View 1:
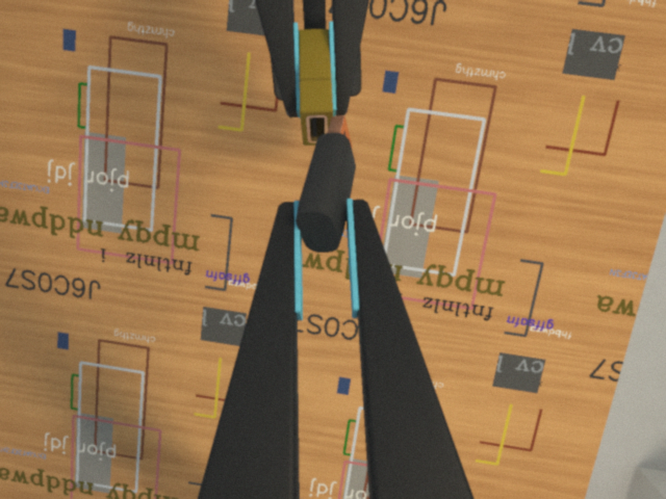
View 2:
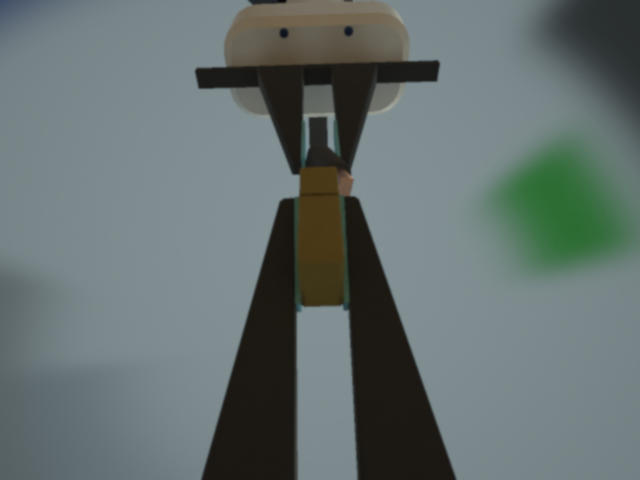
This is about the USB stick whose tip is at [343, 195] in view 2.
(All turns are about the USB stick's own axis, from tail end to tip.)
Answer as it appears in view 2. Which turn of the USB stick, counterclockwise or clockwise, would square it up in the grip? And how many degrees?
counterclockwise, 12.9°
